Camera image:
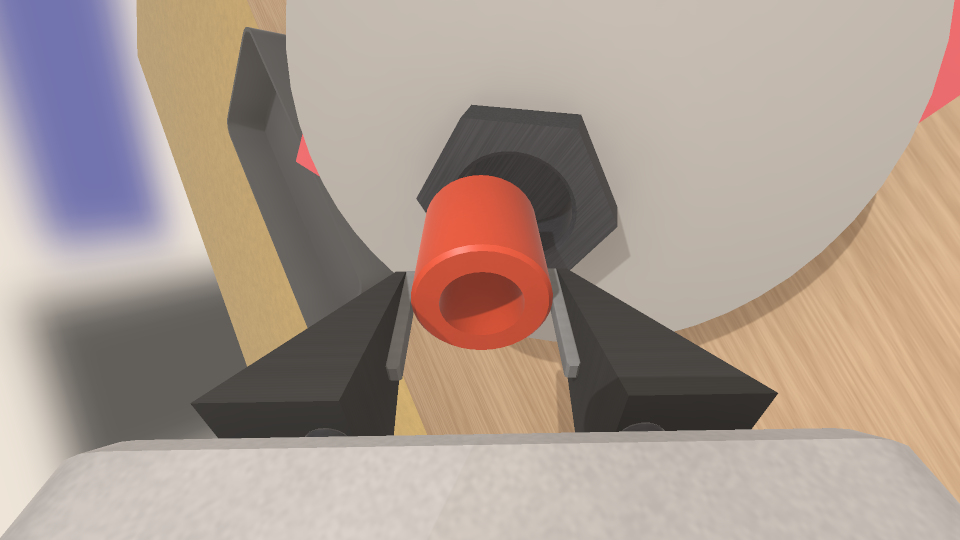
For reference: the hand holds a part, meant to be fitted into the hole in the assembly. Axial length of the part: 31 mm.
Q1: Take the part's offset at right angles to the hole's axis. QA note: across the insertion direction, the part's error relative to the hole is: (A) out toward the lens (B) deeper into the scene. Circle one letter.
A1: B
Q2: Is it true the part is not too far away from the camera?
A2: No
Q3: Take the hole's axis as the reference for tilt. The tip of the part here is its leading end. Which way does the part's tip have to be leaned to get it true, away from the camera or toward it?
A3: Toward
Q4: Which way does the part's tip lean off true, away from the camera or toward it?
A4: Away
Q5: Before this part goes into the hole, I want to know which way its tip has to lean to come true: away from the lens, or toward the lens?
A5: Toward the lens
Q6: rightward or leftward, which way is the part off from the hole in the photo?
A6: leftward
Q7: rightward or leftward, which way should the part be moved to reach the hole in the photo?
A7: rightward
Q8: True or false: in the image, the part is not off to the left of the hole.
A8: False
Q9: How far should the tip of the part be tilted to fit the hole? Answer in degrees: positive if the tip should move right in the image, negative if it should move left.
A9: +14°
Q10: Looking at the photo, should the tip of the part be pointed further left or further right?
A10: It should be pointed further right.
